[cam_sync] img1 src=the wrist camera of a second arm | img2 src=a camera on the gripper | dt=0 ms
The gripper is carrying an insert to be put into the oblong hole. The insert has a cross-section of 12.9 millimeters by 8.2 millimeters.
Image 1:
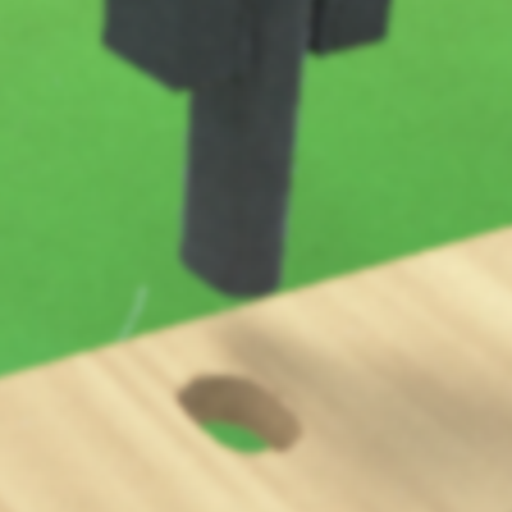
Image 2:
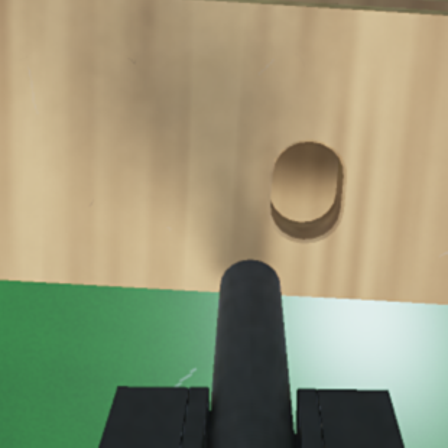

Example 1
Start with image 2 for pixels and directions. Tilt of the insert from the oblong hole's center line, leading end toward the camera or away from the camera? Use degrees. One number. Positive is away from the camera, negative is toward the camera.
0

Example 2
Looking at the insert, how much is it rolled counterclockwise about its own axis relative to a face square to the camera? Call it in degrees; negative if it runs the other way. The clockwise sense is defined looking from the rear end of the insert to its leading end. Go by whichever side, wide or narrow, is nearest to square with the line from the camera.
-1

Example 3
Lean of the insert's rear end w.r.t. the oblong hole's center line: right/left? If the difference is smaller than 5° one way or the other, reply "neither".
neither

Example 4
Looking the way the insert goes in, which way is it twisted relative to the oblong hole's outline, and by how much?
Counterclockwise, 3°

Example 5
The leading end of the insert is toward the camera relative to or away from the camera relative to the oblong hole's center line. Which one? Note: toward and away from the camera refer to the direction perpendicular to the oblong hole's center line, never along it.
away

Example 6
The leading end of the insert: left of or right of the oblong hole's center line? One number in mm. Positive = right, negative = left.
-8.7
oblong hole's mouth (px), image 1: (239, 410)
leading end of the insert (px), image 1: (229, 269)
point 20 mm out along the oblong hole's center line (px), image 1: (258, 240)
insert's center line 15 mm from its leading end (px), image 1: (240, 143)
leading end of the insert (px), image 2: (250, 303)
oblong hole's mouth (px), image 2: (307, 192)
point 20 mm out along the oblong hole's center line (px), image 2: (318, 256)
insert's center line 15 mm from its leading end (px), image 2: (250, 371)
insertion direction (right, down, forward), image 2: [0.00, -0.23, 0.97]
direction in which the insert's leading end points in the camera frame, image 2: [-0.02, -0.24, 0.97]
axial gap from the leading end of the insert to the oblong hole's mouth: 7.7 mm
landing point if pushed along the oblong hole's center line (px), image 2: (250, 276)
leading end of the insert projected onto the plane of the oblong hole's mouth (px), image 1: (223, 329)

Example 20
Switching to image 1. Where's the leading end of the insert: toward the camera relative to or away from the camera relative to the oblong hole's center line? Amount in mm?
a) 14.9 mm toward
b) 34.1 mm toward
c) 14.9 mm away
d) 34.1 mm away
c

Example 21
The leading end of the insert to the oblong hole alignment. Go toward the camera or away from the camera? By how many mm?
14.9 mm toward
